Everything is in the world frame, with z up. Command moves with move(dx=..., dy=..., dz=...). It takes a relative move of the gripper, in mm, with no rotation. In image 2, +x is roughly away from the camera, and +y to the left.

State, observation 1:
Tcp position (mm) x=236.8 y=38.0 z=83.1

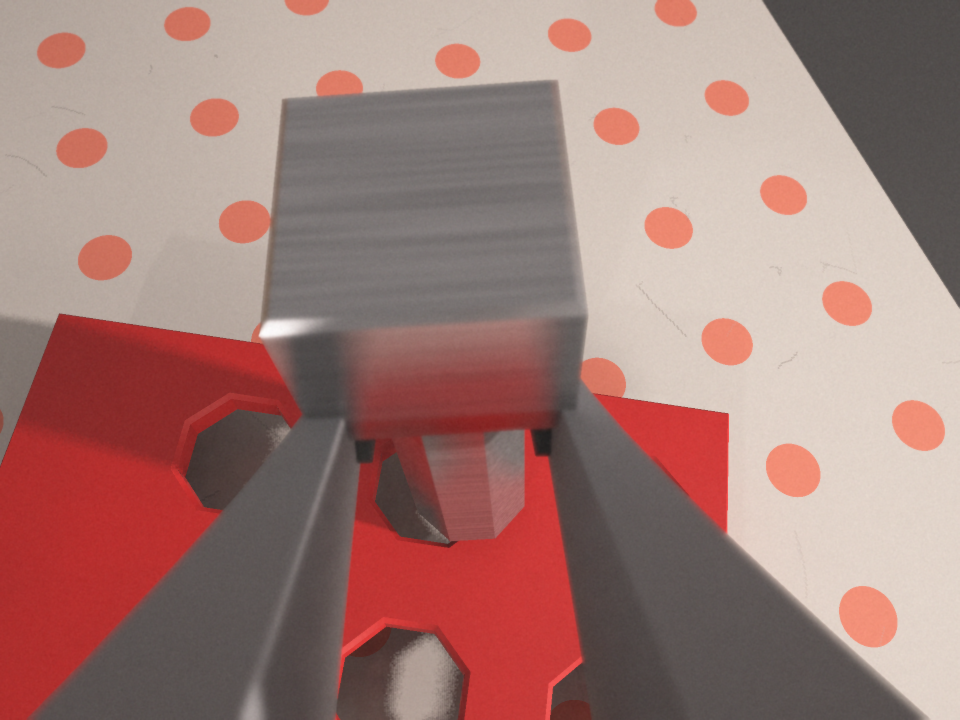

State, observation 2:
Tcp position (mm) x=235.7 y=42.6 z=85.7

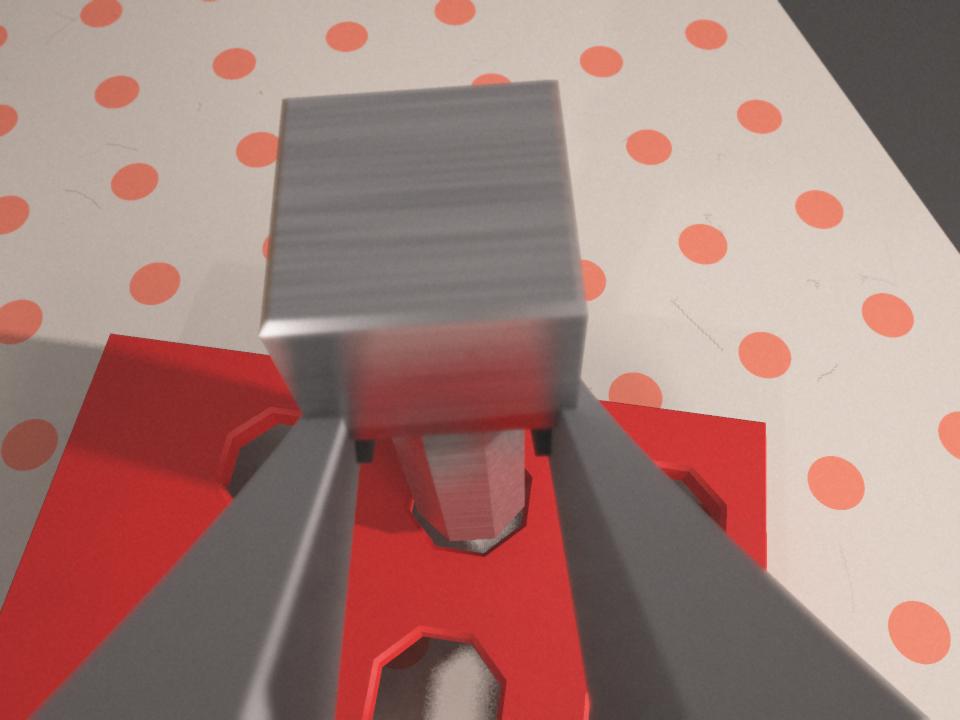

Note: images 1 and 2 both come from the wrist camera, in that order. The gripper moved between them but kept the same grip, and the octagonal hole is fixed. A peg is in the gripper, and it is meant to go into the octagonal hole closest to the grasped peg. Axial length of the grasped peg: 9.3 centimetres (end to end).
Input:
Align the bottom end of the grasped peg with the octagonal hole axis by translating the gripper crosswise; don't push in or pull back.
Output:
move(dx=1.0, dy=0.6, dz=0.0)
